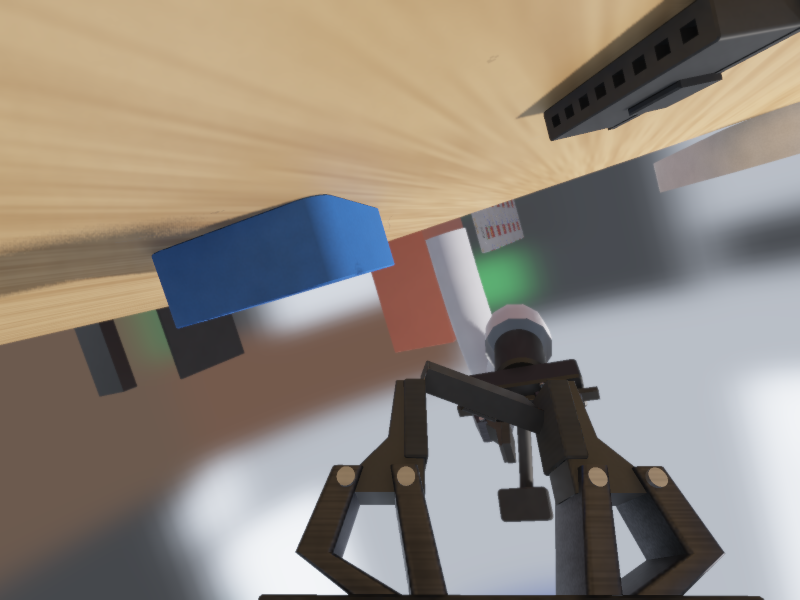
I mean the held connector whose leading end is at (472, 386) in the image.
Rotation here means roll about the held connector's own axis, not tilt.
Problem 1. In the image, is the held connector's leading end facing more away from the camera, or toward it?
away

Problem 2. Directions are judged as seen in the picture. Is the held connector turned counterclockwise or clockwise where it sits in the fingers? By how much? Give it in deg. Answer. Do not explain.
clockwise, 20 degrees
